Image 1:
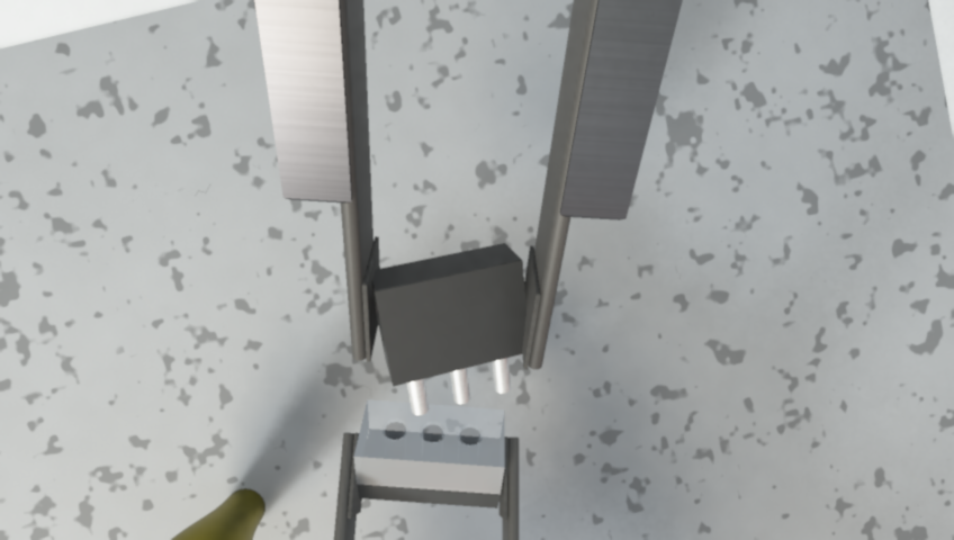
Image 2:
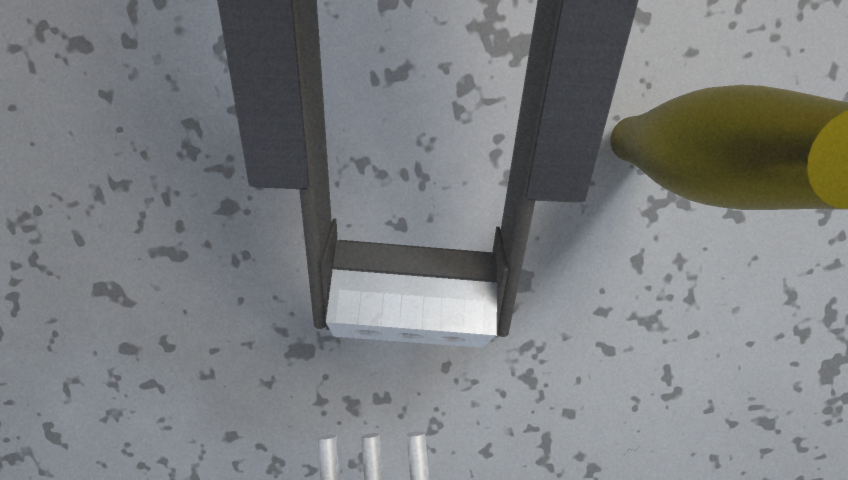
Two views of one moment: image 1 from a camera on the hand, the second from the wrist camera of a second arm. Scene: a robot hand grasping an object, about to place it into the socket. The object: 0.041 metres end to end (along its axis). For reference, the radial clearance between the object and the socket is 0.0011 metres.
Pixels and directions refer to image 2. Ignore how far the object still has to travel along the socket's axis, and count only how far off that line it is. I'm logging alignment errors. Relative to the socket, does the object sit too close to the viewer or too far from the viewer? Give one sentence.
It sits too close to the viewer.
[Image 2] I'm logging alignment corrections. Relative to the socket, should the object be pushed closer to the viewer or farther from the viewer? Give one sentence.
It should be pushed farther from the viewer.
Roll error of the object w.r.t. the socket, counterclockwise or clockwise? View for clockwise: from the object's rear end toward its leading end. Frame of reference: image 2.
Counterclockwise
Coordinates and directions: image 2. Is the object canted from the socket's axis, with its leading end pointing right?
No
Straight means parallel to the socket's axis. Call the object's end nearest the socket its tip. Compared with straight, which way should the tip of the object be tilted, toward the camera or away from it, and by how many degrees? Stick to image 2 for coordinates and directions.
Away from the camera, 13°
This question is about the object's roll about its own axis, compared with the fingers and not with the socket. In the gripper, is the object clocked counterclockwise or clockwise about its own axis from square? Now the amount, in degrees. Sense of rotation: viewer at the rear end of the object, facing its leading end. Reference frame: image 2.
16° counterclockwise
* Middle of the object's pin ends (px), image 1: [462, 398]
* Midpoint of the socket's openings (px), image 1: [432, 432]
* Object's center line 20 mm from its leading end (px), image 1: [454, 337]
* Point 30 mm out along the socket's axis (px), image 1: [435, 367]
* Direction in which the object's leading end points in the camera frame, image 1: [0.10, 0.91, 0.41]
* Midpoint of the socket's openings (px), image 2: [409, 335]
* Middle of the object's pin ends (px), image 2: [370, 435]
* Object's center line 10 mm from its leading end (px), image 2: [373, 476]
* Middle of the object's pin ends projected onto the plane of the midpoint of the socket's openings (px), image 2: [380, 328]
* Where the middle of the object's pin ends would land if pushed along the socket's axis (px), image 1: [457, 457]
